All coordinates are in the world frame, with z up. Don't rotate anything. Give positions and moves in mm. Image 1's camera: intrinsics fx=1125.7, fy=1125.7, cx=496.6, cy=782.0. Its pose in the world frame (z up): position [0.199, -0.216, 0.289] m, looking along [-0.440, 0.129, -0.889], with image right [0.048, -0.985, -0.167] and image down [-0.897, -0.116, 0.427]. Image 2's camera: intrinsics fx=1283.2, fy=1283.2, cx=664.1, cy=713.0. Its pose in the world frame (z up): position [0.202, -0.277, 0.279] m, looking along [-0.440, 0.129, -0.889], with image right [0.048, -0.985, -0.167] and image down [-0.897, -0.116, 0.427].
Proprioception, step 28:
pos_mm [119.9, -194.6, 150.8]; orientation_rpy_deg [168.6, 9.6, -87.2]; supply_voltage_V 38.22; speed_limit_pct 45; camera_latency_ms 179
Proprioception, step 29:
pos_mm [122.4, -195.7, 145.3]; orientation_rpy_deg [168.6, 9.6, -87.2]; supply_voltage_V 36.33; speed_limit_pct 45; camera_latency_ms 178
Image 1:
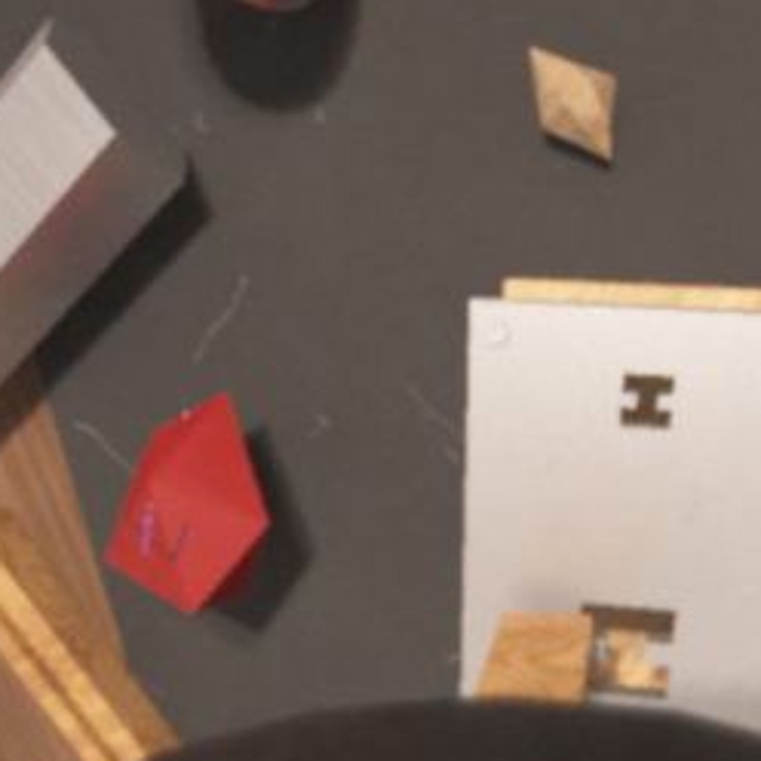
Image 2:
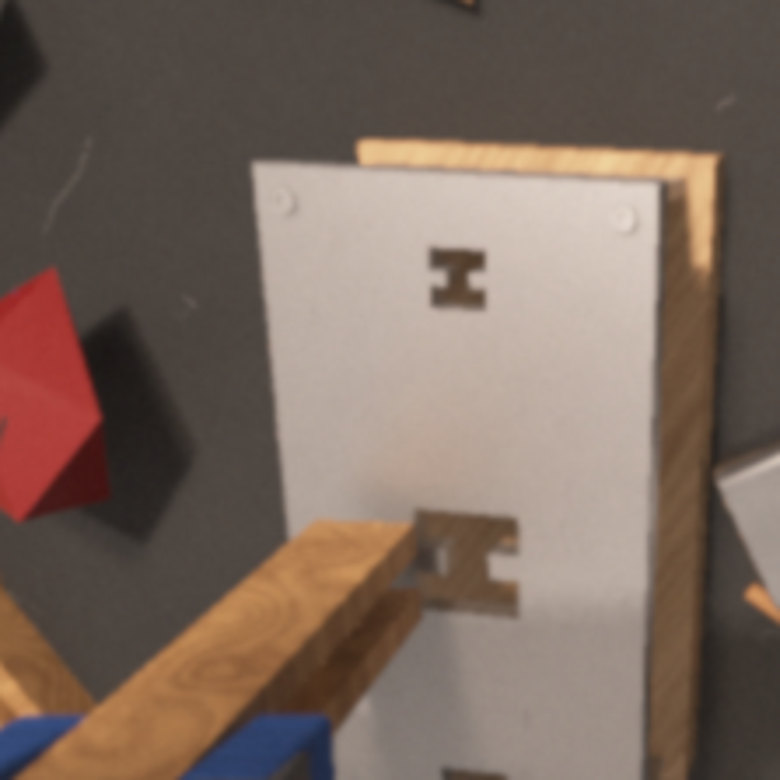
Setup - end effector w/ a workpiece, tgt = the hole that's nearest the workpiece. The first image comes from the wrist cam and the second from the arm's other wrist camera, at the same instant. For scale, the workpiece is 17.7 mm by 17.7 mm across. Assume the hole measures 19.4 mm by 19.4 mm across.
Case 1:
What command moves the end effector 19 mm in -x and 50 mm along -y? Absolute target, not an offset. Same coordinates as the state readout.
[103.4, -245.7, 145.3]
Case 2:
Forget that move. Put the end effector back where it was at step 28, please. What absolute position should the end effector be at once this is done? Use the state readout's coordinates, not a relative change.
[119.9, -194.6, 150.8]
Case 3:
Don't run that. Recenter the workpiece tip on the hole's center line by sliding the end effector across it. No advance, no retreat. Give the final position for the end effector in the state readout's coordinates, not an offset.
[122.0, -210.9, 145.3]
